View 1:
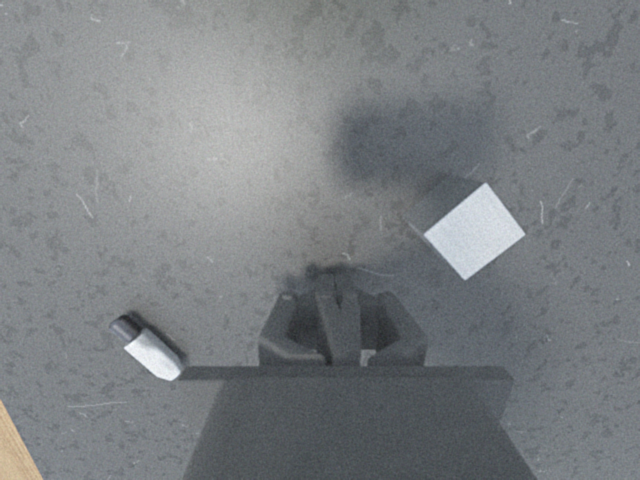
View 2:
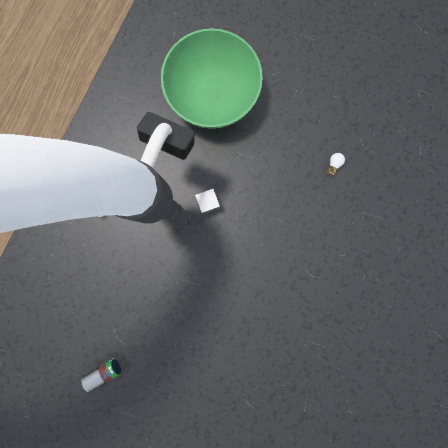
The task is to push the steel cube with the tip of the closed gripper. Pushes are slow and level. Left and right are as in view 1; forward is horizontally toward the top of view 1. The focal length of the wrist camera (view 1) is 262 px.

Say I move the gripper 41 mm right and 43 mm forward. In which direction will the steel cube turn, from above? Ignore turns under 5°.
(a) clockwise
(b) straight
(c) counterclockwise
a
